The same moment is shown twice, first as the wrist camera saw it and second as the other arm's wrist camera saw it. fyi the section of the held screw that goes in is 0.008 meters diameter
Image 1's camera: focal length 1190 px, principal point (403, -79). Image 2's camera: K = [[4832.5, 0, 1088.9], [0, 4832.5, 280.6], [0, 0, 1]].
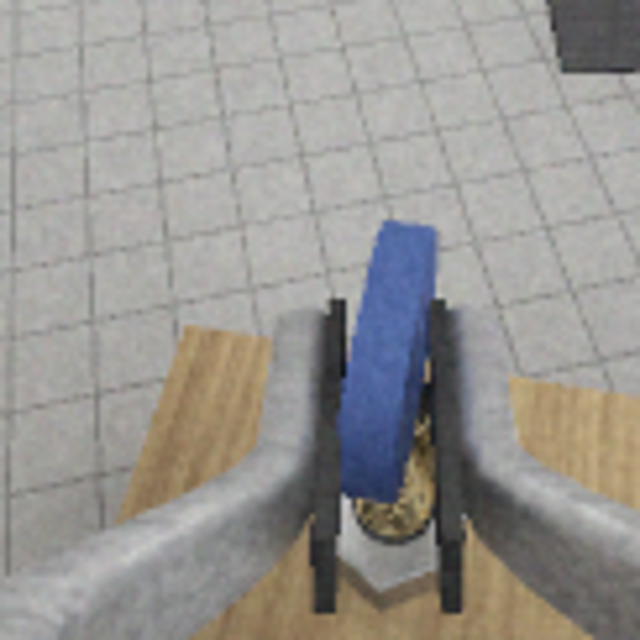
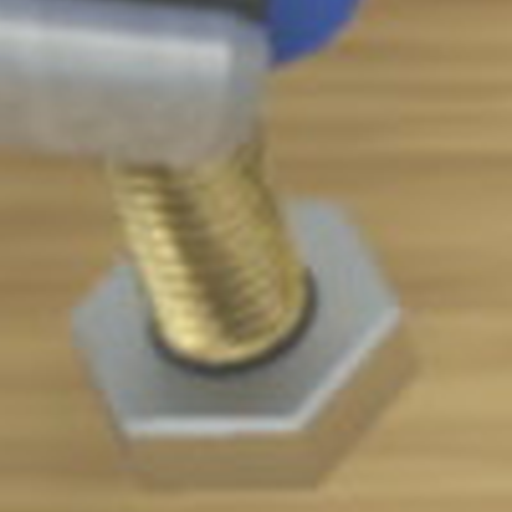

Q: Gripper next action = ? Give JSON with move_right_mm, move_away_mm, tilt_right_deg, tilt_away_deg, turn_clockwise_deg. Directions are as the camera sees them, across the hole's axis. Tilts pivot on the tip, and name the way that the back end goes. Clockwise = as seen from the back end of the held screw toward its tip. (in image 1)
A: {"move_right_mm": -0.1, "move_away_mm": 0.0, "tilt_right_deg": 0, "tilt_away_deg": 0, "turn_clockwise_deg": 0}
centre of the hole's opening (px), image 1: (394, 501)
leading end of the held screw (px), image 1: (395, 499)
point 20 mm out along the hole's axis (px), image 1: (393, 400)
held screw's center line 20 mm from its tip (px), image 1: (392, 397)
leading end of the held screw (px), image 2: (229, 303)
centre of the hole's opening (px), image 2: (231, 309)
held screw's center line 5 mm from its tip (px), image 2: (208, 237)
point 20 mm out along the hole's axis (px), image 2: (145, 37)
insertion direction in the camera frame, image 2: [0.07, 0.64, 0.76]
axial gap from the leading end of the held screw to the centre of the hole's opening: 0.6 mm
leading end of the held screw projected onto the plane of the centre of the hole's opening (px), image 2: (231, 311)
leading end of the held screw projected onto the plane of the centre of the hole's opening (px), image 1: (395, 501)
